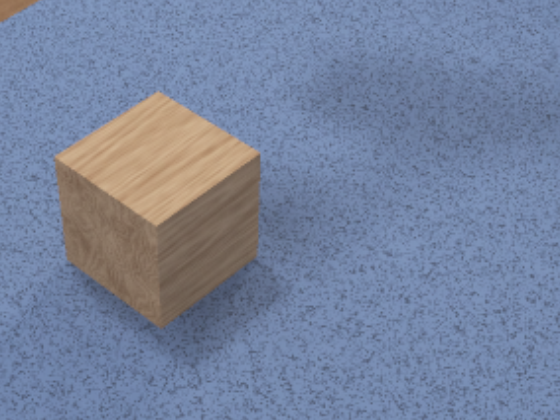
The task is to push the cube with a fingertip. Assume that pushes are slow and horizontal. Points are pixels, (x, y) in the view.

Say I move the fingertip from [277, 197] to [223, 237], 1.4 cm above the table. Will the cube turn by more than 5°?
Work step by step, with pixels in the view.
In the view, it goes mostly left.
The center of mass is at [159, 208]. Projected to the push's height, it's at [161, 235].
The push's line passes below the center of mass.
Pushing left, below the center of mass, turns it clockwise.
Answer: Yes
